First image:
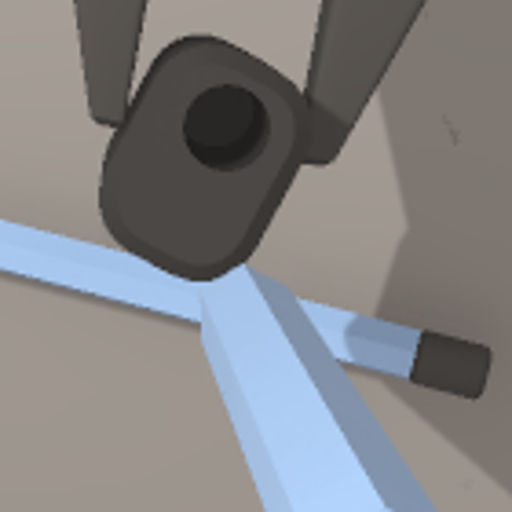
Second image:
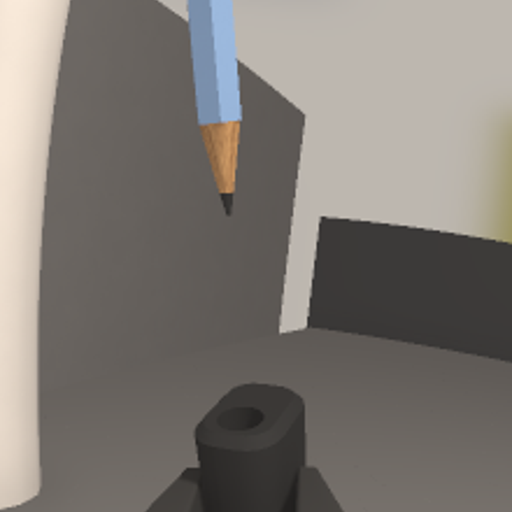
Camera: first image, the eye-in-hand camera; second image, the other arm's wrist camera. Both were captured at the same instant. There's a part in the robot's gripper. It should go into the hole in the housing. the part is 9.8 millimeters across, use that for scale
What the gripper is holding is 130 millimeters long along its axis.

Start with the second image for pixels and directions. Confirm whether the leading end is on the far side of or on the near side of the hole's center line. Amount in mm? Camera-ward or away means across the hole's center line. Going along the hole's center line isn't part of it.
13 mm to the far side

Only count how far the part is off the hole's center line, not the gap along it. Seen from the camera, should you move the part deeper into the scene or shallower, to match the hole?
Shallower

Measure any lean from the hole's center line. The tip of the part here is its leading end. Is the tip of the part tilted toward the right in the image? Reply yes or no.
yes

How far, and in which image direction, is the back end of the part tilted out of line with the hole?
2° to the left

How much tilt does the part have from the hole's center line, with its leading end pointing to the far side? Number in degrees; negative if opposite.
-1

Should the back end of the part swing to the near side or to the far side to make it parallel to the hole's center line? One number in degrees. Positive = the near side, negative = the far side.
1

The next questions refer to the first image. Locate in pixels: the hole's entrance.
(226, 128)

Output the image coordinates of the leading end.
(228, 282)

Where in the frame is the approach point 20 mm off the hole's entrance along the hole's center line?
(233, 139)

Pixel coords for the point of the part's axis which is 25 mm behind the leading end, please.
(248, 321)

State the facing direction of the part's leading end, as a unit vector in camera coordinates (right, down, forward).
[0.00, -0.10, 1.00]

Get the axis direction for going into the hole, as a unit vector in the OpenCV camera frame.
[0.04, -0.08, 1.00]

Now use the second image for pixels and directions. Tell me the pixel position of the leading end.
(228, 215)

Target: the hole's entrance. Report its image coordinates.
(240, 418)

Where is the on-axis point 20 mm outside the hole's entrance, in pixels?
(232, 334)

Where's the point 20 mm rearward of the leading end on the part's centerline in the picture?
(219, 123)

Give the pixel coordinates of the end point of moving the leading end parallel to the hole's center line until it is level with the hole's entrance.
(242, 390)

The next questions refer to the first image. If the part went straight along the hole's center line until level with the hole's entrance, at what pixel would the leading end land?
(214, 237)
